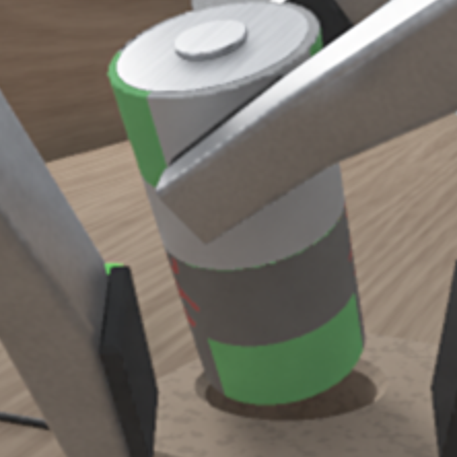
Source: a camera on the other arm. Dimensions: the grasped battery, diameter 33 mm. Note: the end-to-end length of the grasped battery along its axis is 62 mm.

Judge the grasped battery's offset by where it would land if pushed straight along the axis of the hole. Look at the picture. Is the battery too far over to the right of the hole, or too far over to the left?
left

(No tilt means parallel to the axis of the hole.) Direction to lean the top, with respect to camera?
Away from the camera.

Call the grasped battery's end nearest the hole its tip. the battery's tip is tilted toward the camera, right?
no

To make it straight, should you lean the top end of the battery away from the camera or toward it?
away

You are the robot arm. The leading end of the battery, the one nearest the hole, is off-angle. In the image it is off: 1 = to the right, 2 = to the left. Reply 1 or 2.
1

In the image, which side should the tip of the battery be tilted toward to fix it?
Left

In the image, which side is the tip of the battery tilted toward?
Right
